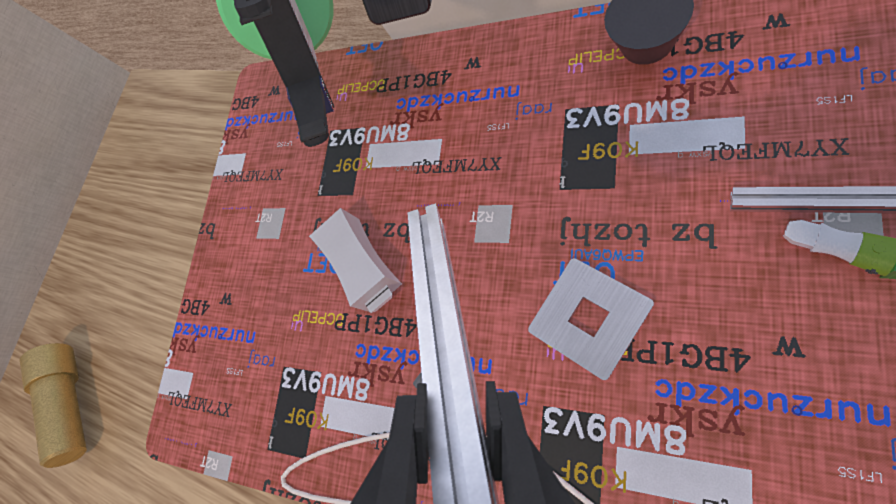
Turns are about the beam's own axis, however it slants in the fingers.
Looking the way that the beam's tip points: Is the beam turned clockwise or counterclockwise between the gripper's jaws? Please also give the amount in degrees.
counterclockwise, 15°

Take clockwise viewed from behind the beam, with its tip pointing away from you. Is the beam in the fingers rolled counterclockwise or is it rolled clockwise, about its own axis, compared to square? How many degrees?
counterclockwise, 15°

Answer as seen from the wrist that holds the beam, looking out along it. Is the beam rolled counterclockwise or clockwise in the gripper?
counterclockwise
